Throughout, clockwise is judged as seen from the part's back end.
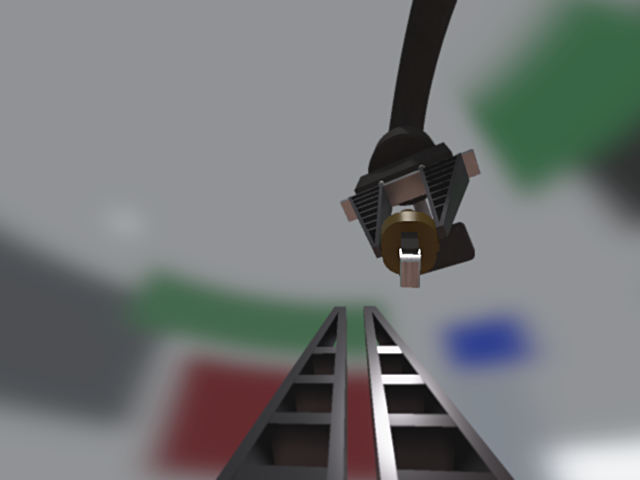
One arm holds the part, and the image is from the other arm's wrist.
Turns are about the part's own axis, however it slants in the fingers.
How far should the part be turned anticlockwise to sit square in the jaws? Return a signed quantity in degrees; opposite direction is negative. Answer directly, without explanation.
-19.8
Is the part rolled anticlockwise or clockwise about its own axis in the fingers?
anticlockwise
